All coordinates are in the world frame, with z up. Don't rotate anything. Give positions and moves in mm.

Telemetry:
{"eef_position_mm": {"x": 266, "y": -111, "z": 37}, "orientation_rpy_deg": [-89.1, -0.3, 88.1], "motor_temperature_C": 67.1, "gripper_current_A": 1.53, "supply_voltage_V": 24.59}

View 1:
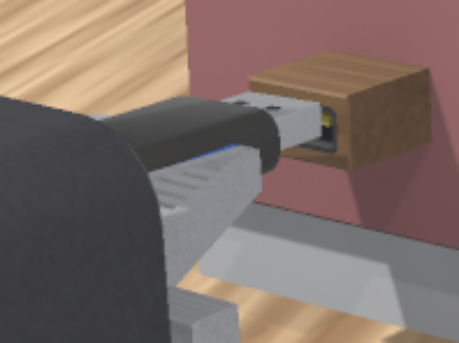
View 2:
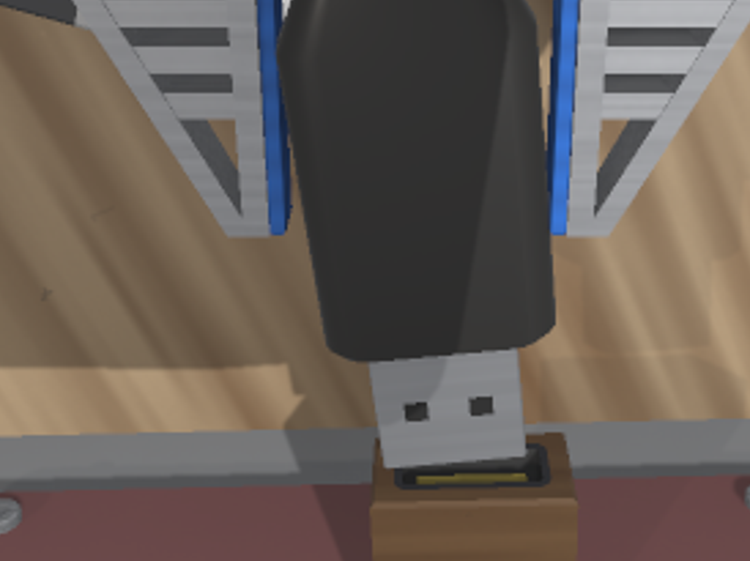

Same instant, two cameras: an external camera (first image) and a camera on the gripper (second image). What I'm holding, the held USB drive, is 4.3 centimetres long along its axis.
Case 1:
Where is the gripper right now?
{"x": 266, "y": -111, "z": 37}
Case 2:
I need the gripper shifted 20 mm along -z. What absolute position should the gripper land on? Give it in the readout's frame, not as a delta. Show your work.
Now at {"x": 266, "y": -111, "z": 37}
Move by {"x": 0, "y": 0, "z": -20}
x: 266 + 0 = 266
y: -111 + 0 = -111
z: 37 - 20 = 17
Final answer: {"x": 266, "y": -111, "z": 17}
